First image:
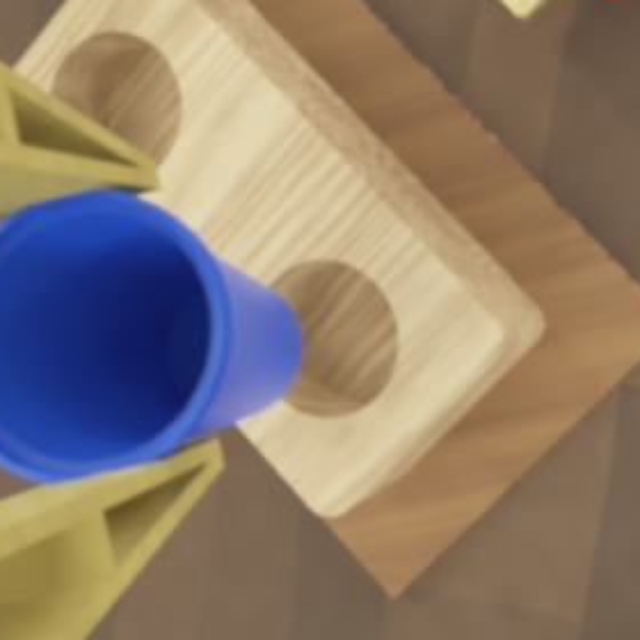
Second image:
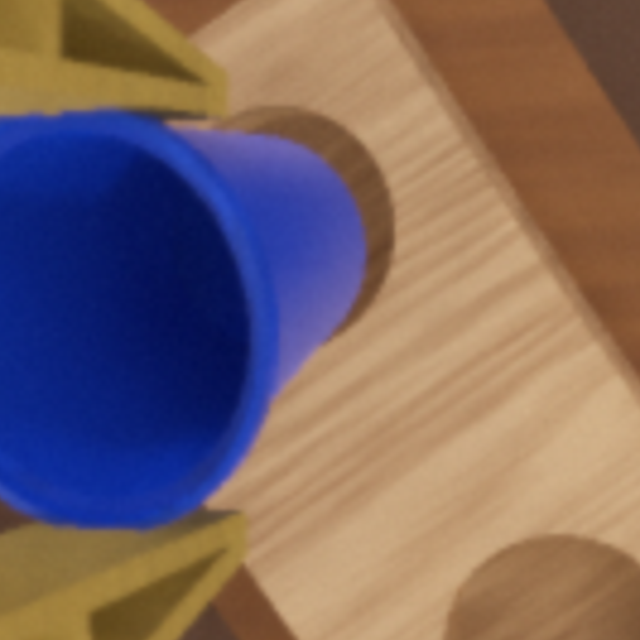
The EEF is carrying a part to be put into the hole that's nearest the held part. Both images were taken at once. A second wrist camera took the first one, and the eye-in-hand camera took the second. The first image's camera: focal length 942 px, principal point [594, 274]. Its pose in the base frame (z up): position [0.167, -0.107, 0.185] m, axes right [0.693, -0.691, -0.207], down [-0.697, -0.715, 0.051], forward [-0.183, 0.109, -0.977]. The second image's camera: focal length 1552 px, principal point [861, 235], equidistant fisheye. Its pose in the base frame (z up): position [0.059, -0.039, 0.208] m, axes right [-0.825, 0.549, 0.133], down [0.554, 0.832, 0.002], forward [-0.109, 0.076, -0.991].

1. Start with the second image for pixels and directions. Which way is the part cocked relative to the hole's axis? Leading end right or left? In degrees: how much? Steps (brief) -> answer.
Leading end at [263, 245]
30 mm back along its center line: [125, 301]
If it were straight, that would be at [175, 249]
The difference has a component of 52.9 px left
At about 11.12 px/mm, that's 52.9 / 11.12 = 4.8 mm
Its rear end leans asin(4.8 / 30) = 9° that way, so its leading end points right
=> right, 9°

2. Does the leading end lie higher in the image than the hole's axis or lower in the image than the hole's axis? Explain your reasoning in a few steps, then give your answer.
Leading end at [263, 245], hole at [275, 229]
Gap along the axis ≈ 21.1 mm
Pushed straight in, it lands at [309, 244]
Its miss has a component of 14.7 px down in the image
Scale that way ≈ 8.77 px/mm
Offset = 14.7 / 8.77 = 1.7 mm
=> lower

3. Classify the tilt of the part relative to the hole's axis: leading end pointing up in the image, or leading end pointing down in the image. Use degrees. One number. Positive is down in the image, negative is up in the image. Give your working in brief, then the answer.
Leading end at [263, 245]
30 mm back along its center line: [125, 301]
If it were straight, that would be at [175, 249]
The difference has a component of 52.8 px down in the image
At about 12.15 px/mm, that's 52.8 / 12.15 = 4.3 mm
Its rear end leans asin(4.3 / 30) = 8° that way, so its leading end points up in the image
=> -8

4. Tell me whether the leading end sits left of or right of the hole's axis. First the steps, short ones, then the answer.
Leading end at [263, 245], hole at [275, 229]
Gap along the axis ≈ 21.1 mm
Pushed straight in, it lands at [309, 244]
Its miss has a component of 33.8 px right
Scale that way ≈ 8.34 px/mm
Offset = 33.8 / 8.34 = 4.1 mm
=> right
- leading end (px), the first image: [233, 348]
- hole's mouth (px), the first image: [324, 339]
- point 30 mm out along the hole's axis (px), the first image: [224, 363]
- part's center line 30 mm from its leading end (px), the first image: [124, 338]
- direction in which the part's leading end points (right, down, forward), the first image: [0.08, 0.12, 0.99]
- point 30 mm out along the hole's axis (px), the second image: [201, 229]
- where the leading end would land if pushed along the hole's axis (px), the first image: [302, 333]
